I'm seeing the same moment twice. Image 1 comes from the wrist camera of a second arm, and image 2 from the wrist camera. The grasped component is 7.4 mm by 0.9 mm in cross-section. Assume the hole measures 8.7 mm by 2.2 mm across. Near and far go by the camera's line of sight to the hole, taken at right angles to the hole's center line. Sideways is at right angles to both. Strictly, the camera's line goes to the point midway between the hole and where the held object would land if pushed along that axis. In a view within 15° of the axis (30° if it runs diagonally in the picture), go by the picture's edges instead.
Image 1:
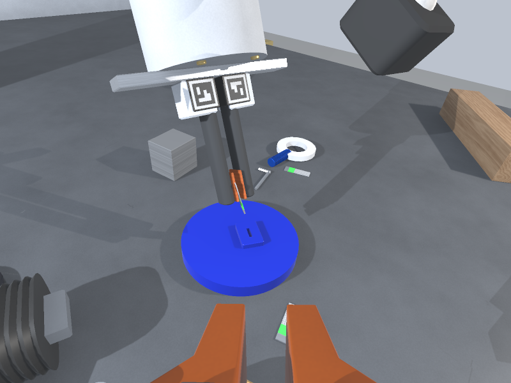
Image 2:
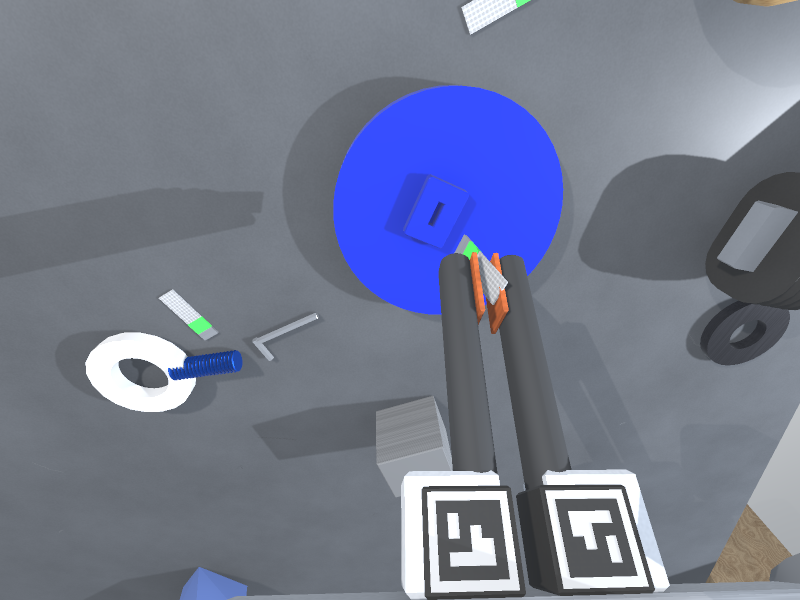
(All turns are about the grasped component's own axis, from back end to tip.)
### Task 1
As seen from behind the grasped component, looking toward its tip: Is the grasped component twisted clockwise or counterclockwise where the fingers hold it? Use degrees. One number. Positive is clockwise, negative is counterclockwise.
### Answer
20.8
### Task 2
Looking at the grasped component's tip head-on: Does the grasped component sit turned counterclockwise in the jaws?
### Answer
Yes
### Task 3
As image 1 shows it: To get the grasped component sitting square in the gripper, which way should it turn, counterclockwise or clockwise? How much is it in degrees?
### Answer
Counterclockwise, 20.8°
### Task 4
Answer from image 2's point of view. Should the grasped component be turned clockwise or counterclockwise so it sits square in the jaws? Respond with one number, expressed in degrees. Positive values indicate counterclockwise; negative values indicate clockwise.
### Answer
20.8
